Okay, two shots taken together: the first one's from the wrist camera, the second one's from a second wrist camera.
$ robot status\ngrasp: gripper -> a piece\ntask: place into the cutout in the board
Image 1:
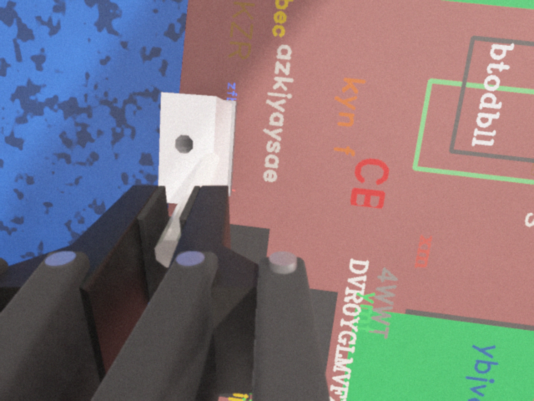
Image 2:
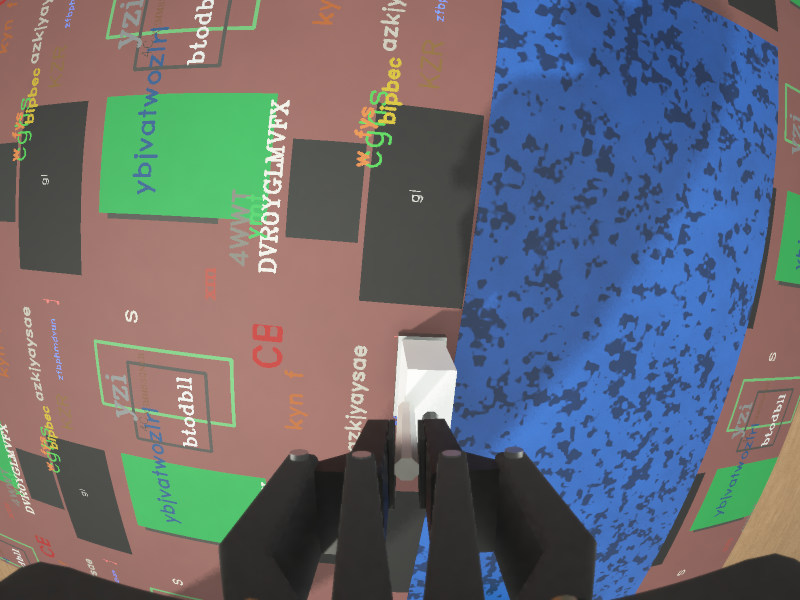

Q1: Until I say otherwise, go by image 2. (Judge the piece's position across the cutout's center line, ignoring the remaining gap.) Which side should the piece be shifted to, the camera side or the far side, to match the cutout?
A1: The far side, 9 mm.

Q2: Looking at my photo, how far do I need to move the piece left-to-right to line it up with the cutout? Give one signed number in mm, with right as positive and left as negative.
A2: +10 mm

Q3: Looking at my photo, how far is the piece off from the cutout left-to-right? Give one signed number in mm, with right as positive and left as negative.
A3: -10 mm

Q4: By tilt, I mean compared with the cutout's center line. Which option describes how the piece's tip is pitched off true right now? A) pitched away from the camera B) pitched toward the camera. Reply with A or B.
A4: A
